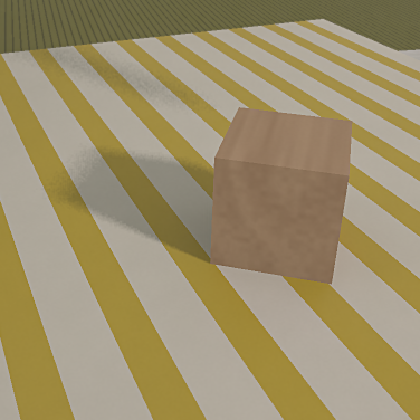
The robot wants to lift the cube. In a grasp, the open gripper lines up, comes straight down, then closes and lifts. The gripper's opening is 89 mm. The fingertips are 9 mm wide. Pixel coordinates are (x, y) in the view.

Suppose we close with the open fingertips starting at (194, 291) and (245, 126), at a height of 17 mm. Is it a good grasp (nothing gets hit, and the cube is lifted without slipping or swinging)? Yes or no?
Yes
